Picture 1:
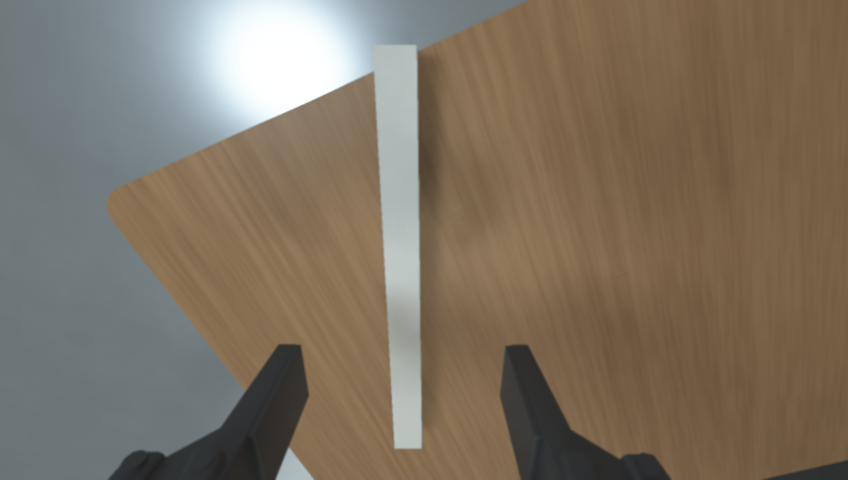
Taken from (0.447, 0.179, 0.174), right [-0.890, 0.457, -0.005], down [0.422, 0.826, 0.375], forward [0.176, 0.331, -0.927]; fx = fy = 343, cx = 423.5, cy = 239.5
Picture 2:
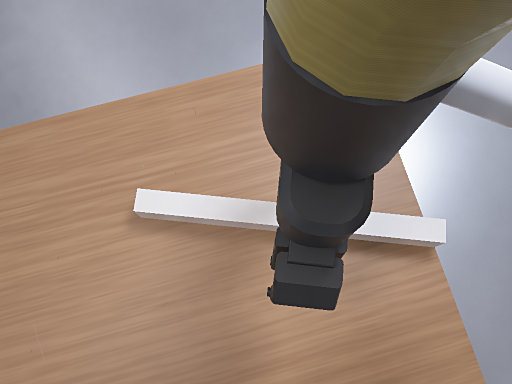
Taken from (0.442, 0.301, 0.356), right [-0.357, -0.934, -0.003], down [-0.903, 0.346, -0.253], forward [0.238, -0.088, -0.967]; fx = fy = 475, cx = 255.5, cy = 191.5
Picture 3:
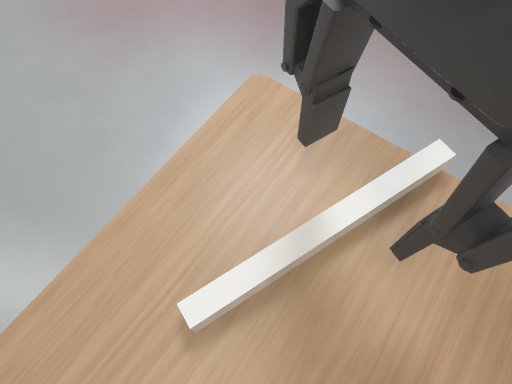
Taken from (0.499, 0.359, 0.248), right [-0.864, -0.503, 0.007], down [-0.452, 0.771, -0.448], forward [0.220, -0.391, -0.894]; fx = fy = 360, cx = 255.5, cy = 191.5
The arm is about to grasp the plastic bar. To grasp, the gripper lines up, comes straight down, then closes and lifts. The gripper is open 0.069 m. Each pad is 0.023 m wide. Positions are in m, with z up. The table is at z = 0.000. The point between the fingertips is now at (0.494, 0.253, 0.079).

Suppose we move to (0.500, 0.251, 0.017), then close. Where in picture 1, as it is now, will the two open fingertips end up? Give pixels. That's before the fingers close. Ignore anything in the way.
(333, 283) and (465, 284)

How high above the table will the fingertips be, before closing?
0.017 m

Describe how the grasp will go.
It's held firmly, and lifts cleanly.

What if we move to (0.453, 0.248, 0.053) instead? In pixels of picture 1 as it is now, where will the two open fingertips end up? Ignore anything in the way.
(406, 277) and (579, 277)

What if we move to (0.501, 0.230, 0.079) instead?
(249, 329) and (457, 330)
